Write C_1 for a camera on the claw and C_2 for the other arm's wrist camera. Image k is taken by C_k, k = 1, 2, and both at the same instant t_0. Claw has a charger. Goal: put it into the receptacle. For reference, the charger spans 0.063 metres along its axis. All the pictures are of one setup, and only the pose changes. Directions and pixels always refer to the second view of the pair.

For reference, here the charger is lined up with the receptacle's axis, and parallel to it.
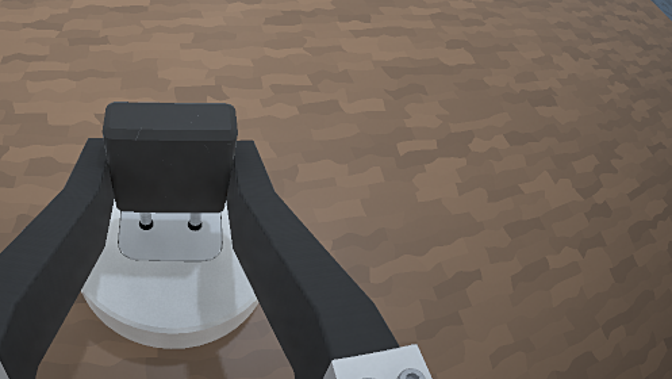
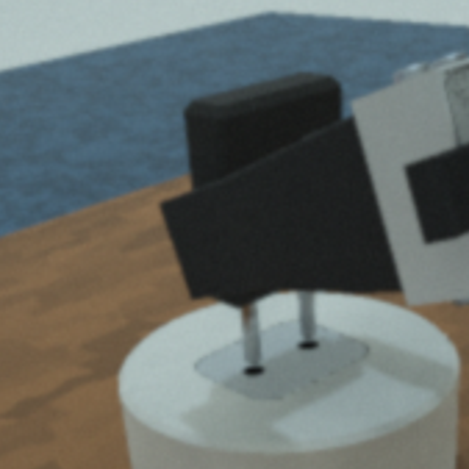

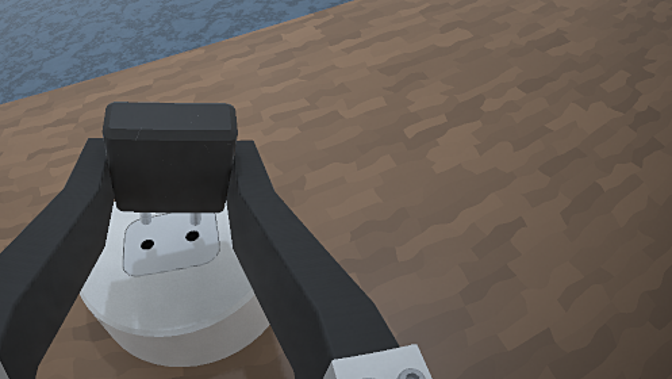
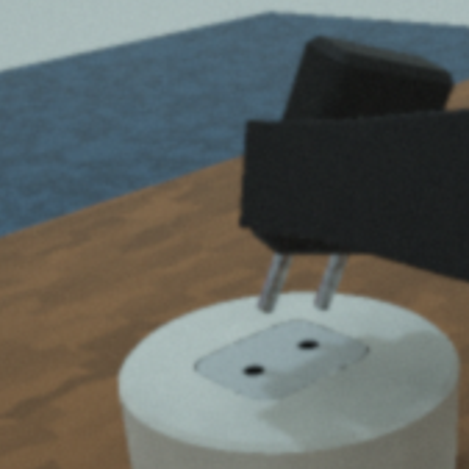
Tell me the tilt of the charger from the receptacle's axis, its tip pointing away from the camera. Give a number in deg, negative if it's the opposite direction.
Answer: +1
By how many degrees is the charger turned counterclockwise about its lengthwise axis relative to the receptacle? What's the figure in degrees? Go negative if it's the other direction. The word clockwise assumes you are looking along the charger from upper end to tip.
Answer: -4
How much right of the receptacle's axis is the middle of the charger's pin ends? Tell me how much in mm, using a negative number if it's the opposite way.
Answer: +3.6
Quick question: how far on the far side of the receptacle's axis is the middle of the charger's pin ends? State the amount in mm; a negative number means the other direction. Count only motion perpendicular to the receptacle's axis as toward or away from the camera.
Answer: +1.9
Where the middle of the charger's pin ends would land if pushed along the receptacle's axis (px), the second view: [295, 353]
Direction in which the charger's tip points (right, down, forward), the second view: [-0.31, 0.80, 0.52]

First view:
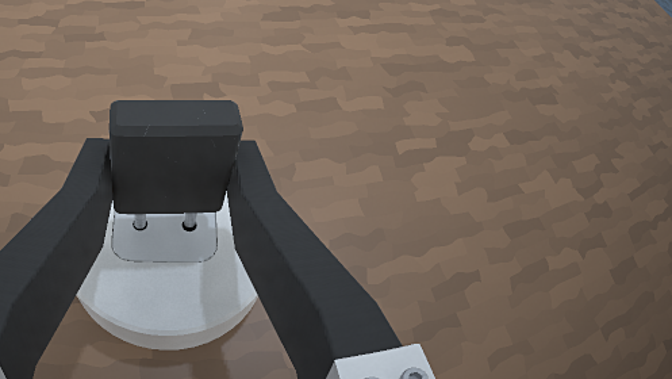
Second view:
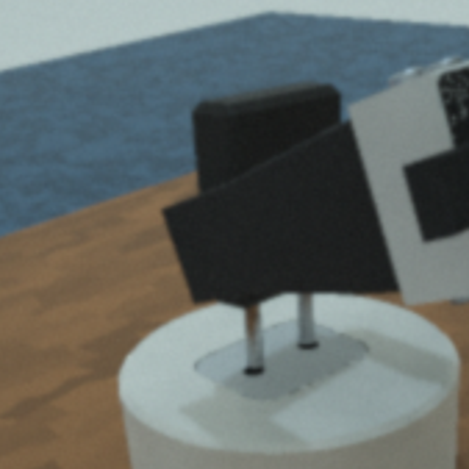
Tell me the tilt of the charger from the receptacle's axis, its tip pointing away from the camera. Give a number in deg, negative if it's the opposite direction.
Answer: -5
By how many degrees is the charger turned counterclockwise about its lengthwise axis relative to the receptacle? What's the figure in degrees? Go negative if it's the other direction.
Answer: +5
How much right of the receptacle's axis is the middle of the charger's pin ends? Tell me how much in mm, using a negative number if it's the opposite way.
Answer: +0.1
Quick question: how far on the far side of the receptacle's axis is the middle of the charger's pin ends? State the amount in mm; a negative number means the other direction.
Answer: -0.1
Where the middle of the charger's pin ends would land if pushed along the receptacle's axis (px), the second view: [282, 357]
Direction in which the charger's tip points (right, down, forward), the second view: [0.06, 0.89, 0.46]

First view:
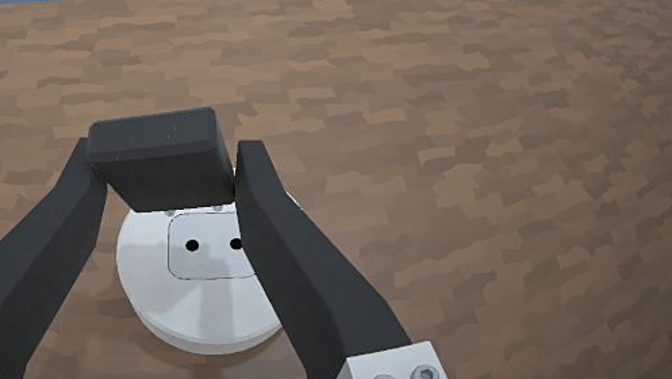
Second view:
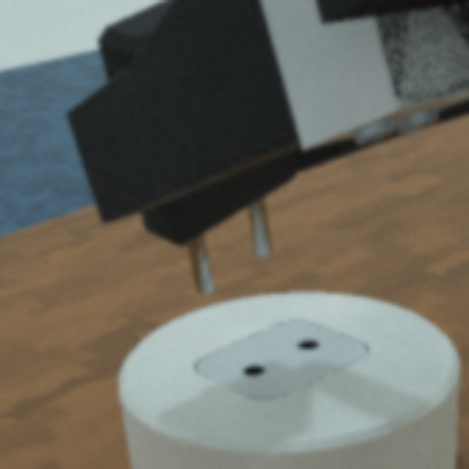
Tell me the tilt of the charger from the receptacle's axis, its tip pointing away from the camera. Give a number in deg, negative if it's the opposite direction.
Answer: +12
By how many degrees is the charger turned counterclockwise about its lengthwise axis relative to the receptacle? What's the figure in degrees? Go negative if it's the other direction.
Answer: 0
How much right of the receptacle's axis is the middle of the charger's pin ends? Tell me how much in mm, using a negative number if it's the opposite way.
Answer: -9.8
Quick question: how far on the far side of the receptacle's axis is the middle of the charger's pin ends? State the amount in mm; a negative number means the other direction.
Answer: -1.4
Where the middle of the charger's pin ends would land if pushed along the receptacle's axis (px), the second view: [243, 362]
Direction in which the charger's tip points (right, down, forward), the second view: [0.13, 0.71, 0.70]
